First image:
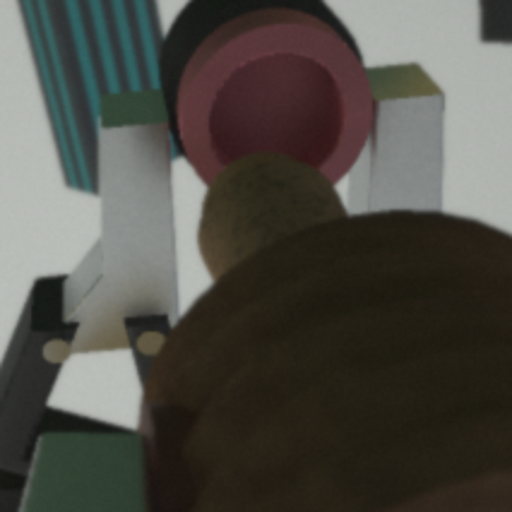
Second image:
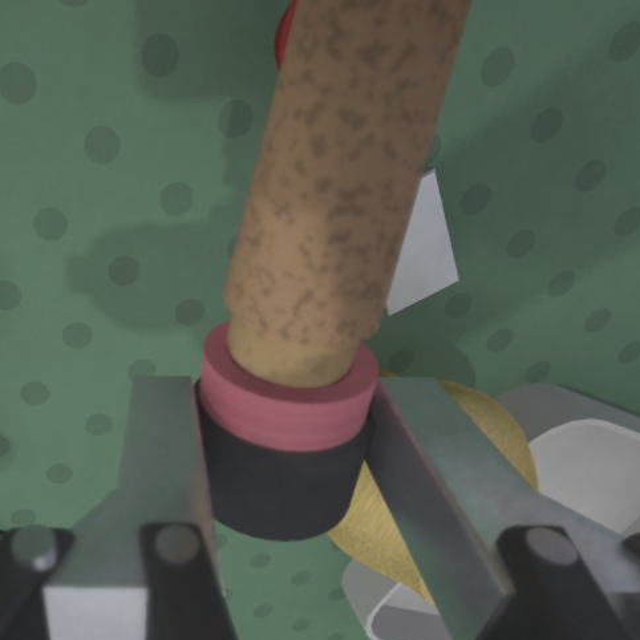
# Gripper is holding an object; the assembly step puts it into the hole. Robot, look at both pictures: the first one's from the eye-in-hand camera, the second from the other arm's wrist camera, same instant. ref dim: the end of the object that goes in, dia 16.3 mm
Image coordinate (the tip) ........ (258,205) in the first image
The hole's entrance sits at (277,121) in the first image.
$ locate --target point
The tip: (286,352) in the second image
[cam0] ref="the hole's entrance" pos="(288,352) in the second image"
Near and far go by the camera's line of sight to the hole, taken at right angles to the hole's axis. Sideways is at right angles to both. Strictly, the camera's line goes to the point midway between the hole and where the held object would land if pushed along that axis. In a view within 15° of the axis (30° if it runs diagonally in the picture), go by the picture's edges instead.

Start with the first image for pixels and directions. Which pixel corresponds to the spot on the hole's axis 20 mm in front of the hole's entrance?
(304,176)
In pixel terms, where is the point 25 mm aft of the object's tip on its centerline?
(302,296)
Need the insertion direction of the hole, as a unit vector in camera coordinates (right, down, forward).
[-0.01, -0.55, 0.84]
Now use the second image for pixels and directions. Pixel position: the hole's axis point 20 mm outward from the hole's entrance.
(311,227)
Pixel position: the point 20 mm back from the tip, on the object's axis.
(325,207)
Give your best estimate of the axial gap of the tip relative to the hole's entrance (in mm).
6 mm
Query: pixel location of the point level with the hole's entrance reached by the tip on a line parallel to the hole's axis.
(280,388)
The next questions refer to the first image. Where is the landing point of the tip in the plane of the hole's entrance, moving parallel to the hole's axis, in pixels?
(252,189)
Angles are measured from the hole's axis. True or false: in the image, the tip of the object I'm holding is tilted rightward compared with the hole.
False
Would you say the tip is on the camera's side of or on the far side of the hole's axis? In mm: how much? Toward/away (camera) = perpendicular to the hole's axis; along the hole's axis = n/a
far side, 8 mm
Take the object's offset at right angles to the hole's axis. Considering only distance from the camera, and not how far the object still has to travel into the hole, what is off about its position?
It is too far from the camera
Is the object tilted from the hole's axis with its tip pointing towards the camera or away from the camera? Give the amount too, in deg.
towards, 3°
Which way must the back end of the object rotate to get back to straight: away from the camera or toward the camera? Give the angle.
Toward the camera, 3°
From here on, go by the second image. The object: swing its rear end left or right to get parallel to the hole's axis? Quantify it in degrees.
left, 4°
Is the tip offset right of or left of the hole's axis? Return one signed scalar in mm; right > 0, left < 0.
0
